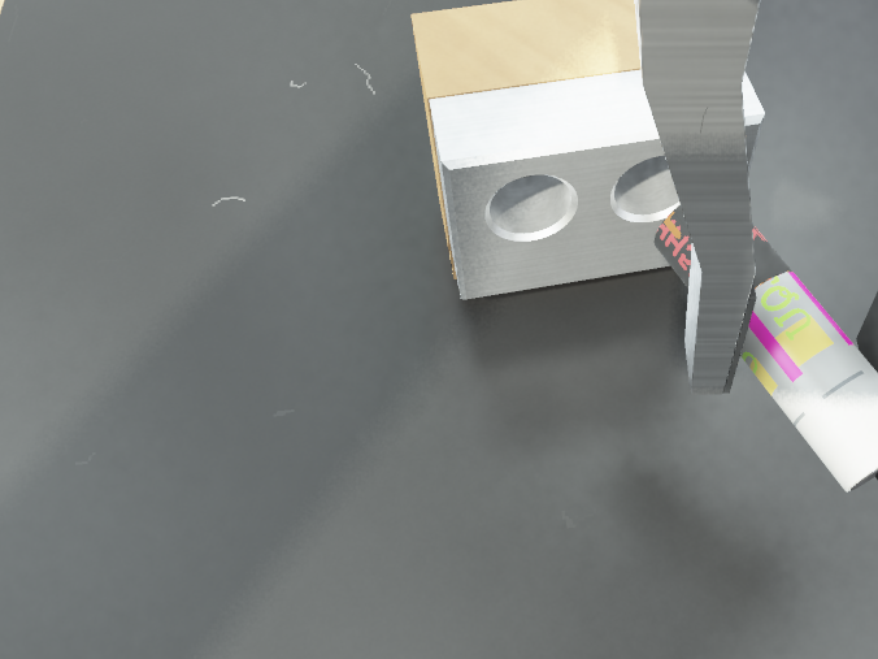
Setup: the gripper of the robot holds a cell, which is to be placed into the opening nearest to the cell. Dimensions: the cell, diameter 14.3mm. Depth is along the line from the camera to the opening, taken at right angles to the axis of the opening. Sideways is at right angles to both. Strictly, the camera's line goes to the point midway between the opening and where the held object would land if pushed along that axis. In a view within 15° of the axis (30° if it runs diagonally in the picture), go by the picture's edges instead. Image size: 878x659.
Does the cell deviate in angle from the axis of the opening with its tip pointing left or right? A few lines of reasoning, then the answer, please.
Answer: Tip at (688, 217)
30 mm back along its center line: (802, 358)
If it were straight, that would be at (746, 368)
The difference has a component of 58.1 px right
At about 6.86 px/mm, that's 58.1 / 6.86 = 8.5 mm
Its rear end leans asin(8.5 / 30) = 16° that way, so its tip points left
So: Left

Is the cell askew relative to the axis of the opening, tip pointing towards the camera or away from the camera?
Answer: Towards

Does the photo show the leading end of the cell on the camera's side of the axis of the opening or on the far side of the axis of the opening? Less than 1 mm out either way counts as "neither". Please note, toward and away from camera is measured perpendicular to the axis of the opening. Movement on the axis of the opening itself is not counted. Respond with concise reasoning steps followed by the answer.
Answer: Tip at (688, 217), opening at (655, 190)
Gap along the axis ≈ 13.8 mm
Pushed straight in, it lands at (666, 158)
Its miss has a component of 25.6 px towards the camera
Scale that way ≈ 3.76 px/mm
Offset = 25.6 / 3.76 = 6.8 mm
So: Camera's side
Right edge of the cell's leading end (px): (724, 191)
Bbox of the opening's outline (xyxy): [615, 159, 695, 218]
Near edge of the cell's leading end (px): (685, 198)
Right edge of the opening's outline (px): (694, 174)
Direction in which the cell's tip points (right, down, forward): [-0.52, -0.78, 0.34]
